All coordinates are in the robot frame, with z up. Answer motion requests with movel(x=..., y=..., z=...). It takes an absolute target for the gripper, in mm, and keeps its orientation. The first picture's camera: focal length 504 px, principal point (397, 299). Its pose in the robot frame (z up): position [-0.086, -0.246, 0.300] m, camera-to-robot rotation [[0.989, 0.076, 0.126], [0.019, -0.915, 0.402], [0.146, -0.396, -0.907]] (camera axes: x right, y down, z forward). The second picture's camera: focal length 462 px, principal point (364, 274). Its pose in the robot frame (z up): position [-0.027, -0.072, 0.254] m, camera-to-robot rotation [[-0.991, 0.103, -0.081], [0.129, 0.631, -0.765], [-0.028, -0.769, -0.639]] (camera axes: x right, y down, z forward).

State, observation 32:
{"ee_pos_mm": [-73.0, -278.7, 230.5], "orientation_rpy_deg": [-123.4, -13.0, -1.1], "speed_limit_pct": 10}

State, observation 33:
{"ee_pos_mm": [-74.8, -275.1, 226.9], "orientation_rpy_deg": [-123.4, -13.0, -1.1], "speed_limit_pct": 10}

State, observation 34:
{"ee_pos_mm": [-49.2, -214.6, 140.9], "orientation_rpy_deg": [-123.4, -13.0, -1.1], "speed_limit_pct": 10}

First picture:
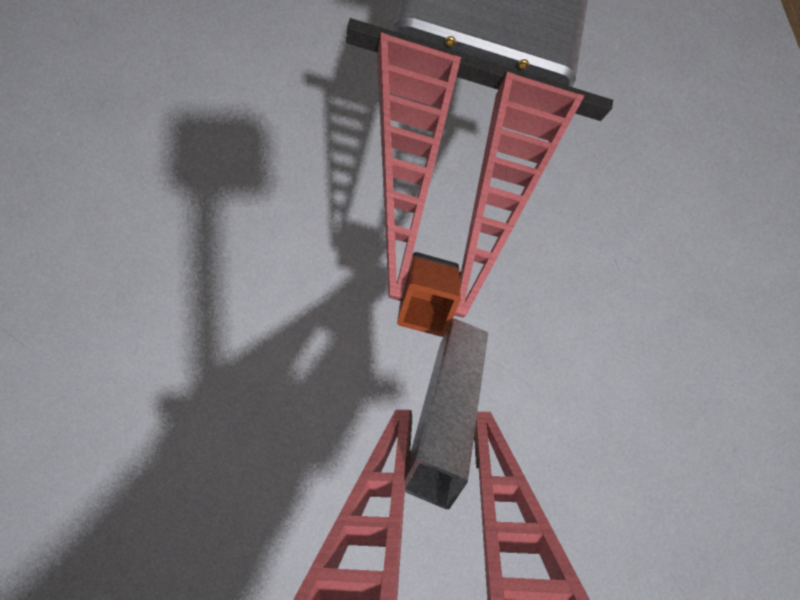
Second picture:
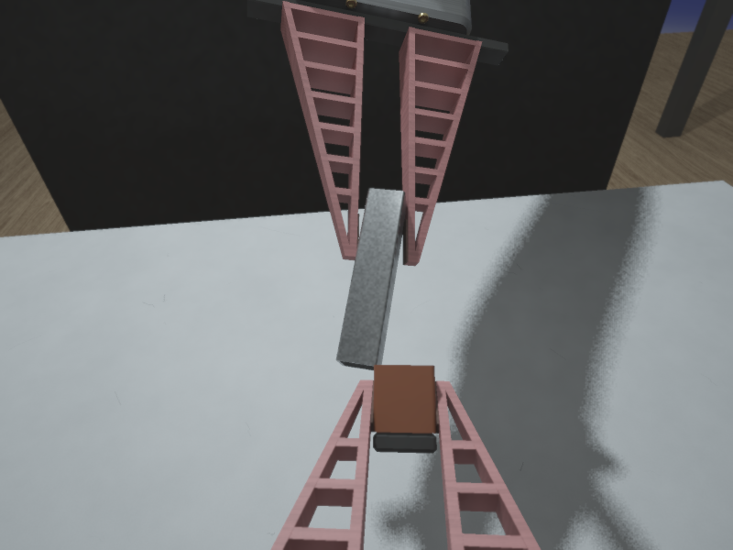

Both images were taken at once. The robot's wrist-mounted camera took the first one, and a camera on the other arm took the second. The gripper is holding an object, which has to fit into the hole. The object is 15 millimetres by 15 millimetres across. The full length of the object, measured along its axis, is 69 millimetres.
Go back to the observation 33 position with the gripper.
movel(x=-74.8, y=-275.1, z=226.9)
